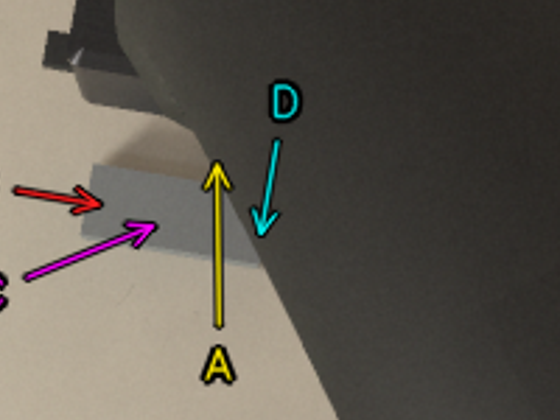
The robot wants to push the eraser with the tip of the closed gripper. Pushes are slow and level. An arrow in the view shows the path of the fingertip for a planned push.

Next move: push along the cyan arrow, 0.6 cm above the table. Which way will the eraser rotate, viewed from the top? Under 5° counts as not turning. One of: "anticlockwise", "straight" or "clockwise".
clockwise
